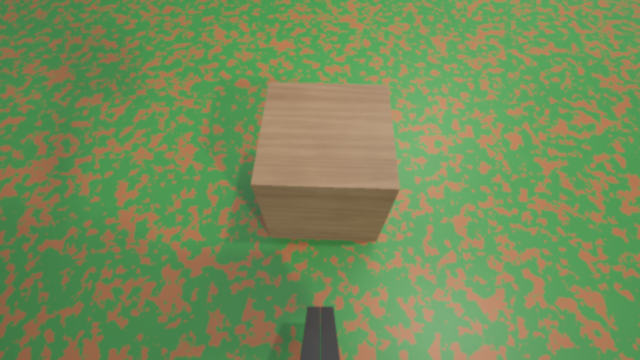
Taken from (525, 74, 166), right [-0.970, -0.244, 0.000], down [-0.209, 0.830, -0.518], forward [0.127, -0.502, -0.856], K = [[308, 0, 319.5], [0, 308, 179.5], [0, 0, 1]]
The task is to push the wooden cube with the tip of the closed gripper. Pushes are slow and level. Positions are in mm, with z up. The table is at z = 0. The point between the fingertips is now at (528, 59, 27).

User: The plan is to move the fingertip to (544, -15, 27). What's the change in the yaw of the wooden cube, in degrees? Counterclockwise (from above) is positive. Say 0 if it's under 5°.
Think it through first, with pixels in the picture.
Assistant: The push goes from (320, 322) to (325, 168).
In the picture, it goes mostly up.
The center of mass is at (325, 166).
The push's line passes through the center of mass.
Pushing up, through the center of mass, slides it with almost no turn.
Answer: 0
